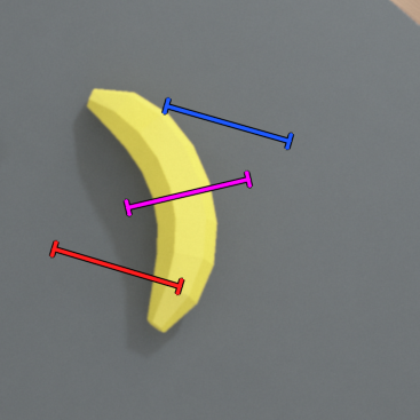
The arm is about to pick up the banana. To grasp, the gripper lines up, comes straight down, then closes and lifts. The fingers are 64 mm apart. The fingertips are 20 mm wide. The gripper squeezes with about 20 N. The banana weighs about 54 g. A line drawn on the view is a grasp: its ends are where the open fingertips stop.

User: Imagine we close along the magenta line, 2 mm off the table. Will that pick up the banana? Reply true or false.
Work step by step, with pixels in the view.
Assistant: Open fingertips: (127, 207) and (248, 179)
Way in: clear.
The fingers overlap it by 23 mm from their tips.
Width at the pads: 30 mm
Once gripped, the pads press on it head-on.
Weight: about 54 g
Center of mass: (167, 194), 7 mm horizontally from the middle of where it's gripped
The pads can hold that.
Answer: true
